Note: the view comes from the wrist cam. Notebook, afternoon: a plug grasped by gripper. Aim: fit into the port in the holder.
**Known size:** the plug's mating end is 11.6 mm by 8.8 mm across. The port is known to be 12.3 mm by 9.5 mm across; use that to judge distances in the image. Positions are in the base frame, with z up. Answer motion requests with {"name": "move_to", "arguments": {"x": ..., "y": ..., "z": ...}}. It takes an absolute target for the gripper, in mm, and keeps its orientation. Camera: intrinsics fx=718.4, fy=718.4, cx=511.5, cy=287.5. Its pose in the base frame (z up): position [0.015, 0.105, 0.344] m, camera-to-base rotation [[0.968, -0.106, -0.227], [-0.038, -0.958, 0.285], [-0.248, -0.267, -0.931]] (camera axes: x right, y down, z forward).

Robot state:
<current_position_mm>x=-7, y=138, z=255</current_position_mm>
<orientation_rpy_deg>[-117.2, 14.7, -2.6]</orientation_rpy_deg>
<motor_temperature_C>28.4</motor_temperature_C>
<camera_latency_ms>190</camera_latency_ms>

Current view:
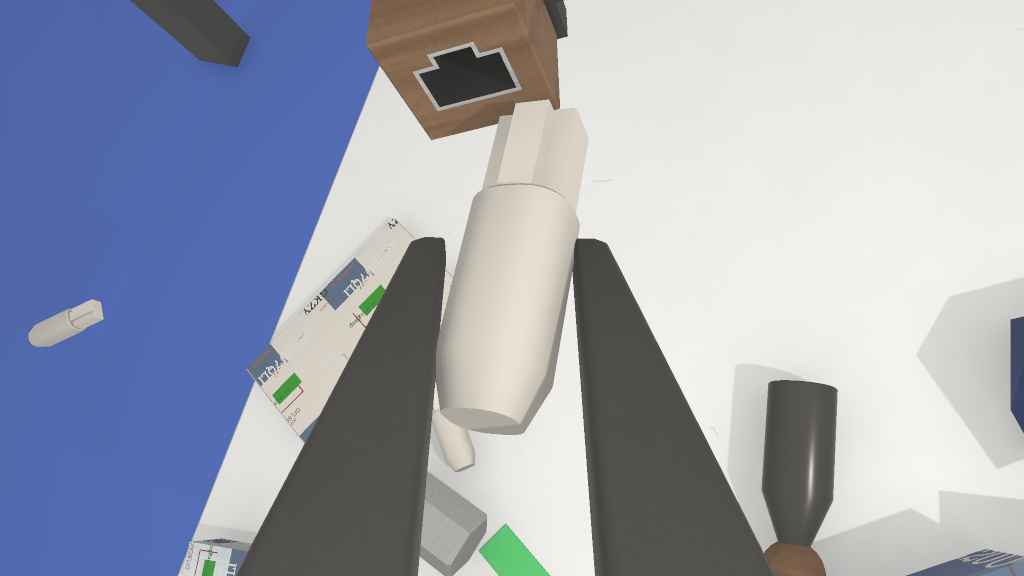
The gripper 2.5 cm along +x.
{"name": "move_to", "arguments": {"x": 18, "y": 138, "z": 255}}

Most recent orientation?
[-117.2, 14.7, -2.6]
